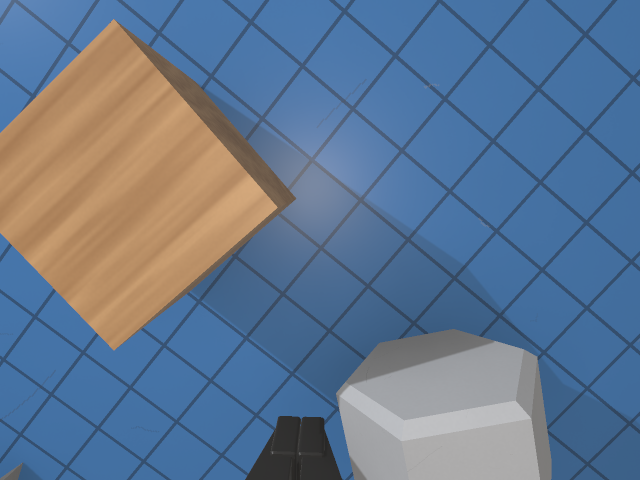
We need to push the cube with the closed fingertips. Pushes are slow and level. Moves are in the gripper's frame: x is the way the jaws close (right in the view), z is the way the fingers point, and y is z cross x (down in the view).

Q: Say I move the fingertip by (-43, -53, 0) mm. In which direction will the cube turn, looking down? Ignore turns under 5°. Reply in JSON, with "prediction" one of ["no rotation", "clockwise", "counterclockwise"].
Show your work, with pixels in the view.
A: The push goes from (300, 433) to (166, 272).
In the view, it goes mostly up.
The center of mass is at (162, 192). Projected to the push's height, it's at (175, 191).
The push's line passes left of the center of mass.
Pushing up, left of the center of mass, turns it clockwise.
Answer: {"prediction": "clockwise"}
